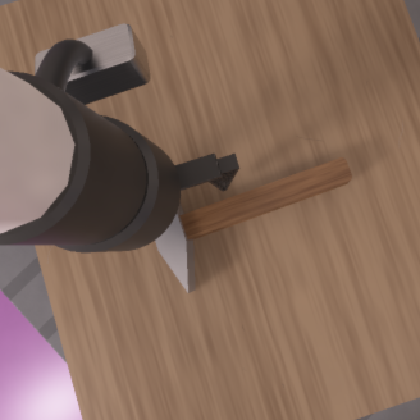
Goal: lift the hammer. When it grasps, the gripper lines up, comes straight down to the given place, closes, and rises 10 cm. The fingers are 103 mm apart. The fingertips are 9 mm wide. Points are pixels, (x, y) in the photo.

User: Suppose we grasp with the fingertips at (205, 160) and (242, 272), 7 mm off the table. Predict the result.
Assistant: It's held firmly, and lifts cleanly.
